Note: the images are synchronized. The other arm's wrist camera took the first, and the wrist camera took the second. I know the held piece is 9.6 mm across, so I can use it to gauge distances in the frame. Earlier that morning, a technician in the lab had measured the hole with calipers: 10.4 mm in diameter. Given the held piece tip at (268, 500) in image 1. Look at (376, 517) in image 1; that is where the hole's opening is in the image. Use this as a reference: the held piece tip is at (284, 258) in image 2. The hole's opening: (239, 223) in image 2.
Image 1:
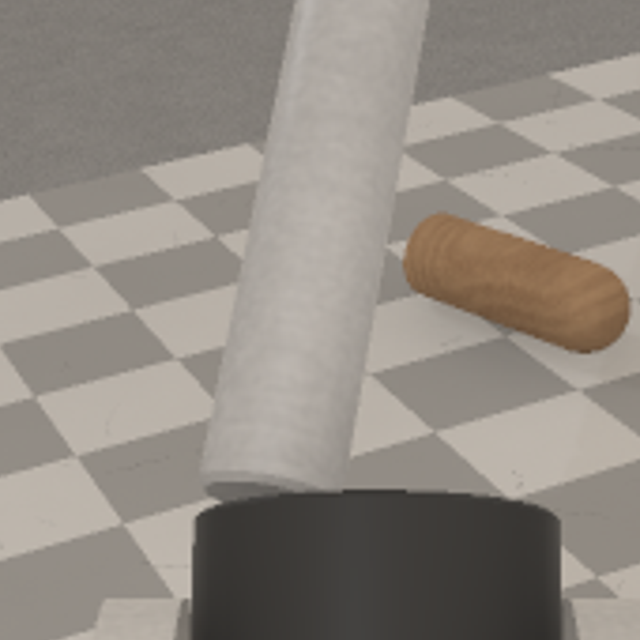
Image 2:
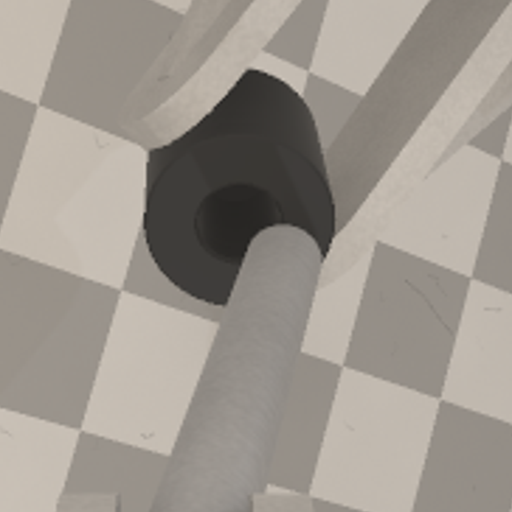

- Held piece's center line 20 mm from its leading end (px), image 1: (320, 221)
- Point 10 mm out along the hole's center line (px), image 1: (377, 369)
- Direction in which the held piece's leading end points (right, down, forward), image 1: [-0.16, 0.91, -0.37]
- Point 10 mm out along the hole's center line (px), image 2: (242, 258)
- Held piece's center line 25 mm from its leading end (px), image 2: (258, 343)
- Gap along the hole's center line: 0.9 mm
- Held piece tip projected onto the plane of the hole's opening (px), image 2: (284, 255)
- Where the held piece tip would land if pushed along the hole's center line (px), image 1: (267, 515)
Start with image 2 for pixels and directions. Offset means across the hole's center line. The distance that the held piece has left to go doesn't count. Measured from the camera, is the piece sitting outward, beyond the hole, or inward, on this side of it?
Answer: Outward
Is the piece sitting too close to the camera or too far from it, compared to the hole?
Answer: Too far
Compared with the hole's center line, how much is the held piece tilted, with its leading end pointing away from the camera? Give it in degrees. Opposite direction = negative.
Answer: 4
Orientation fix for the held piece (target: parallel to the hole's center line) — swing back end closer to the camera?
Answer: No
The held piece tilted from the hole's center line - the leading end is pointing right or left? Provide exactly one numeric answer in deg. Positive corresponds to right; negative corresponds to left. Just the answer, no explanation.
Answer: 10
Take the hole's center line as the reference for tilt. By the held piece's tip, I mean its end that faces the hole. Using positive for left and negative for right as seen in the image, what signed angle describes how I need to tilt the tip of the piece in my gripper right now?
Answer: 10°
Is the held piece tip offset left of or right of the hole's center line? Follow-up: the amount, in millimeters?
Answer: 5.2 mm right
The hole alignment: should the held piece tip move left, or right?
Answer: Left
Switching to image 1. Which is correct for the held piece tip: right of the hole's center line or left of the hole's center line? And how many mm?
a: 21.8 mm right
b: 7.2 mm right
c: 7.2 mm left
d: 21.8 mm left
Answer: c
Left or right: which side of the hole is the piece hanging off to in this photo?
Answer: left
